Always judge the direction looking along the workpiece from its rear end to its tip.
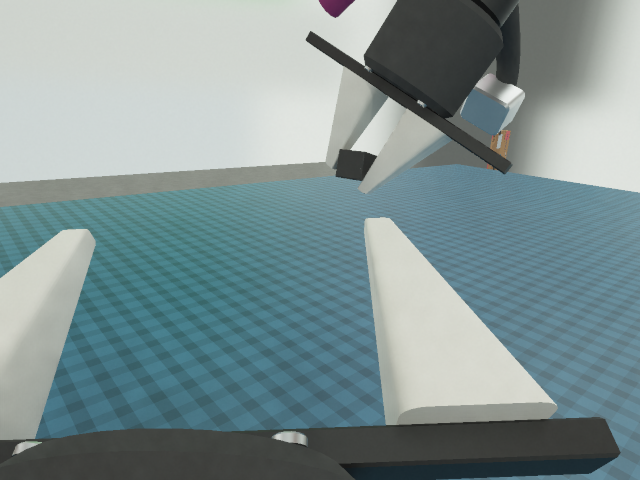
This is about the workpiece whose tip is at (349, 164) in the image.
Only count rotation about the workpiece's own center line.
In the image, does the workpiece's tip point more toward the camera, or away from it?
Toward

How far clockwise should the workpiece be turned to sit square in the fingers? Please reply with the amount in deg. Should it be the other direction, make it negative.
-28
